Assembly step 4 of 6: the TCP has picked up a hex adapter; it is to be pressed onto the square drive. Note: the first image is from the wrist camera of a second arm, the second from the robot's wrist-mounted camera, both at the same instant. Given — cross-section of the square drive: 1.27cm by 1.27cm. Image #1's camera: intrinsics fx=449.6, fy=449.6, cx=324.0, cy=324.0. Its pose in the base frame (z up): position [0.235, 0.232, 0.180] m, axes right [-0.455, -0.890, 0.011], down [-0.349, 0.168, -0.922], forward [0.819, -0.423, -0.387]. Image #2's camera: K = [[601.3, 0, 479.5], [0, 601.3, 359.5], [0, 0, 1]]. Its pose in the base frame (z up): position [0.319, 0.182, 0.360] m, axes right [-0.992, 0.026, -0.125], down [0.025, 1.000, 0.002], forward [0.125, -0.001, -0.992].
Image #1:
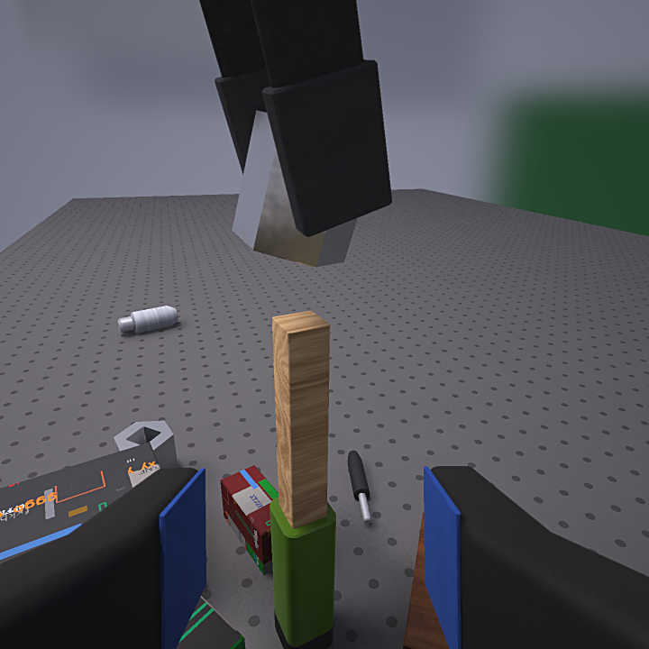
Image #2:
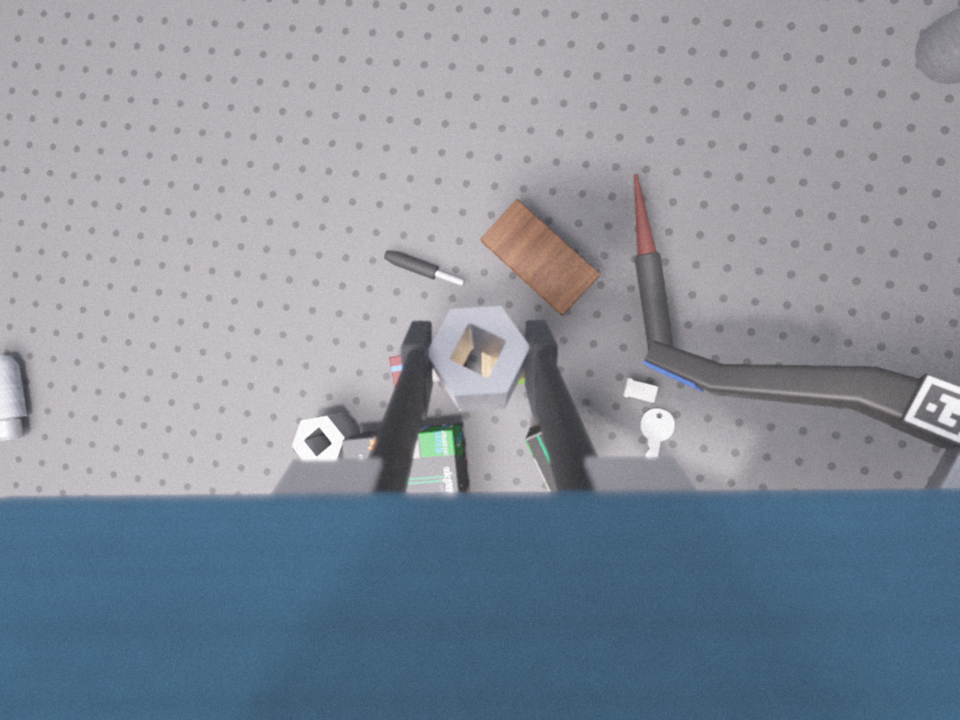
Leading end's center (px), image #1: (288, 247)
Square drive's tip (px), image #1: (300, 321)
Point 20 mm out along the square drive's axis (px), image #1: (299, 250)
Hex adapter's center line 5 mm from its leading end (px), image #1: (293, 229)
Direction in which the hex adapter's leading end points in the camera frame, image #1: [-0.27, 0.89, 0.36]
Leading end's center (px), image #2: (480, 372)
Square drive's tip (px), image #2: (498, 367)
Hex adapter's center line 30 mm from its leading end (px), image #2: (478, 350)
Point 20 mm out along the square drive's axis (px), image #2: (493, 368)
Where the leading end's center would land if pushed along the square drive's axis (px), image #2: (486, 370)
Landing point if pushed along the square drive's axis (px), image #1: (290, 316)
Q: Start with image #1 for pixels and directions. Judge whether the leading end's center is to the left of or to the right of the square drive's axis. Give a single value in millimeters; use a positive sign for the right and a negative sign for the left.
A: -3.0
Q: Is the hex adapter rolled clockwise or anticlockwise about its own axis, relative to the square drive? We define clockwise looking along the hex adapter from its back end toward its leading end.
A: Clockwise
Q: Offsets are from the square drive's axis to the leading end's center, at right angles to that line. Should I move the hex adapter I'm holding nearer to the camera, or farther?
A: I should move it nearer.
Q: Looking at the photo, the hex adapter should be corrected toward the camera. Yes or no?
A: Yes
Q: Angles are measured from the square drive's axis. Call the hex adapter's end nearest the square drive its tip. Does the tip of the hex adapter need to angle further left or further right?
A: Further right
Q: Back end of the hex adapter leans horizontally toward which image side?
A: Right
